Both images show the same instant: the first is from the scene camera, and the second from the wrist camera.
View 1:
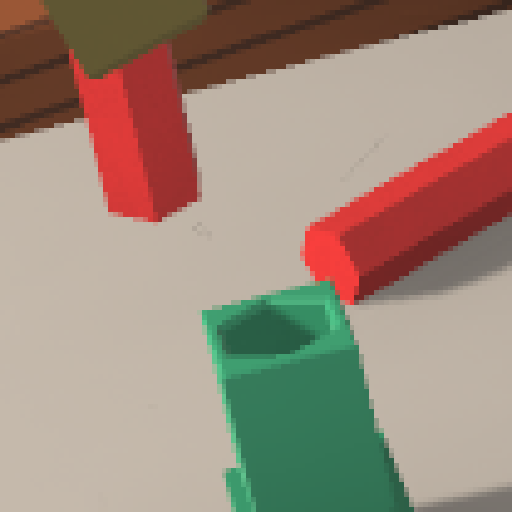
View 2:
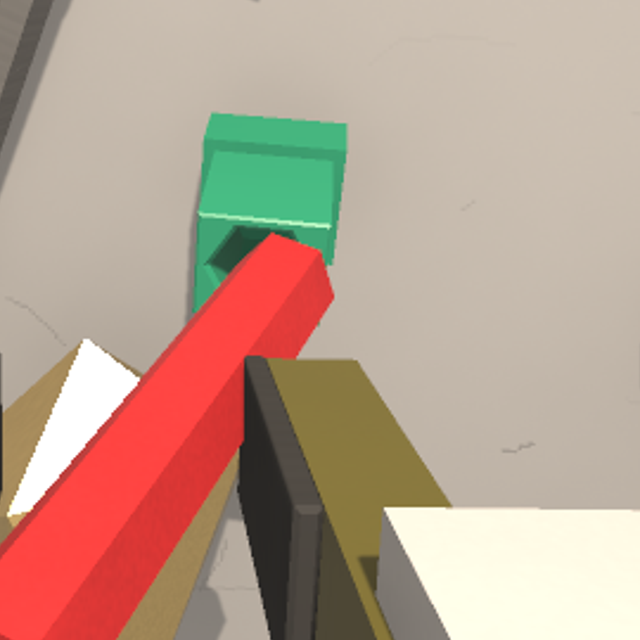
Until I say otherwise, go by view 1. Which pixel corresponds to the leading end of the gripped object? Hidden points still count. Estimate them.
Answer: [153, 187]
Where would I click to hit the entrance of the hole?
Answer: [277, 326]
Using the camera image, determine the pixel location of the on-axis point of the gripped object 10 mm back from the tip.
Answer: [139, 127]
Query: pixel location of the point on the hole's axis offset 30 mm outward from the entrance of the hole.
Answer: [225, 112]
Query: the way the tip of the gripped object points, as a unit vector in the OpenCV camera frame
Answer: [0.06, 0.68, 0.73]
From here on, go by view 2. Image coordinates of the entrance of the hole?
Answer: [259, 271]
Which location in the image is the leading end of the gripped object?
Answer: [286, 279]
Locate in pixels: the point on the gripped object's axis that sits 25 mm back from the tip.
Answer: [212, 379]
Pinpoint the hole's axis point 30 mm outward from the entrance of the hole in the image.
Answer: [243, 385]
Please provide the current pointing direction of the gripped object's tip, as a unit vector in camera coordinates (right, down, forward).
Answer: [0.42, -0.43, 0.80]
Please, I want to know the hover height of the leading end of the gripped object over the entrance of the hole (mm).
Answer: 21 mm
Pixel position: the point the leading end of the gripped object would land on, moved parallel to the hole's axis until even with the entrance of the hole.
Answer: [293, 210]
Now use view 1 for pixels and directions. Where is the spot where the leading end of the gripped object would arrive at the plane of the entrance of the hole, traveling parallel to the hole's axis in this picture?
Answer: [190, 333]
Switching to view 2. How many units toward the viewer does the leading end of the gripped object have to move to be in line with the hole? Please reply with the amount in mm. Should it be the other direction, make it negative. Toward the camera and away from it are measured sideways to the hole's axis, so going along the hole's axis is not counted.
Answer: -11
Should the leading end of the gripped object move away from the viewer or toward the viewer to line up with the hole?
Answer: Away
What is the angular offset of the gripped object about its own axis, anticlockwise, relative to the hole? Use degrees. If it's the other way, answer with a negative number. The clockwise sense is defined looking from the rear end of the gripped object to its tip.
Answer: -7
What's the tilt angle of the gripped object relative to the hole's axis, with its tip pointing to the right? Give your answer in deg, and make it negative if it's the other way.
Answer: 16
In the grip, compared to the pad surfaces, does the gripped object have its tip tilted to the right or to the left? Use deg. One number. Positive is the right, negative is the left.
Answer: 26
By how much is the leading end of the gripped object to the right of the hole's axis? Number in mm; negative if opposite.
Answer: 4
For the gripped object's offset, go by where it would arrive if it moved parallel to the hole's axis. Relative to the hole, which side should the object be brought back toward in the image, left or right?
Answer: Left
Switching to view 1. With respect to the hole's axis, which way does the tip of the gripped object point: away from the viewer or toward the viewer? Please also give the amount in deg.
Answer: Away, 16°
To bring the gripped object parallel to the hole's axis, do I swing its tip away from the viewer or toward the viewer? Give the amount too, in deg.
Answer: Toward, 16°
